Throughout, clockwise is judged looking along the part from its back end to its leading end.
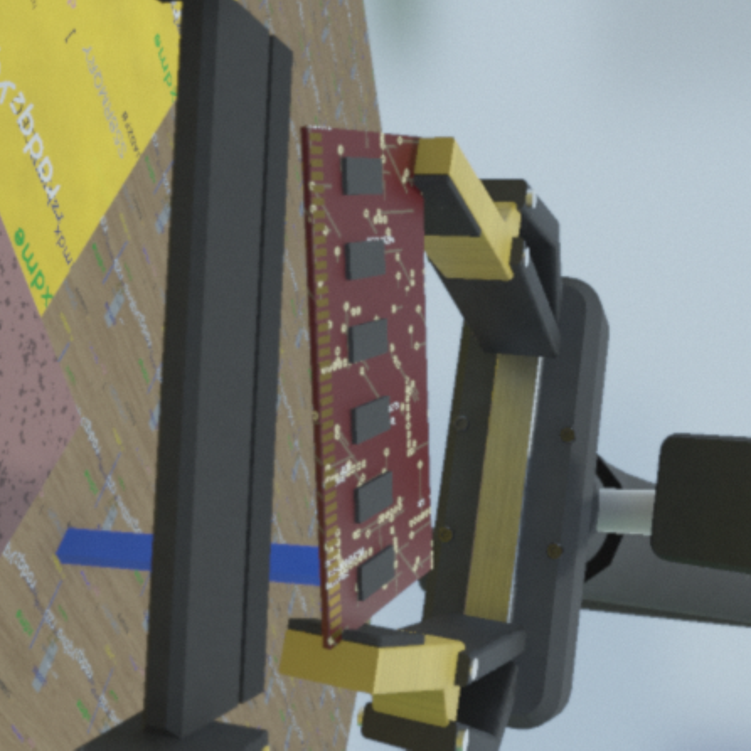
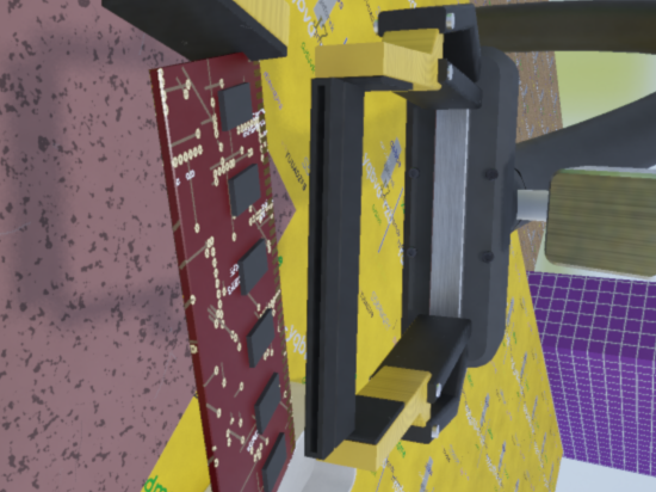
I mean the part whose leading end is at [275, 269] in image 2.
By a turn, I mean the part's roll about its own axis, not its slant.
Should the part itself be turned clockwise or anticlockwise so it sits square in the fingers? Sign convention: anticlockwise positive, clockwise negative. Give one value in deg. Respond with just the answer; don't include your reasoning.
0

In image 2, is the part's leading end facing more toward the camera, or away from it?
away
